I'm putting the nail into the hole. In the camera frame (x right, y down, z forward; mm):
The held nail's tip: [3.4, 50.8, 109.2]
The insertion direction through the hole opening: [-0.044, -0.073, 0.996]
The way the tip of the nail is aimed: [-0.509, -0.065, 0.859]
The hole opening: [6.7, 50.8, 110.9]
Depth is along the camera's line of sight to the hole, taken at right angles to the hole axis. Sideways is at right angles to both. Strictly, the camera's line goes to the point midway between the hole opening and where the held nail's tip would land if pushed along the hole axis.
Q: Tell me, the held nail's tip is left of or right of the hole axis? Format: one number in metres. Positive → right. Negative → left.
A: -0.0033
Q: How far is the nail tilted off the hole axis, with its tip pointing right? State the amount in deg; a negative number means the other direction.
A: -28
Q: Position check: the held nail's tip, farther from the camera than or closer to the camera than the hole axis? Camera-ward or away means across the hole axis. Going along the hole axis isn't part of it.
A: Closer
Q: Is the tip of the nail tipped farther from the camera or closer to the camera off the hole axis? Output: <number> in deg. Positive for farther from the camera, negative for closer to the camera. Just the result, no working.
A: -5
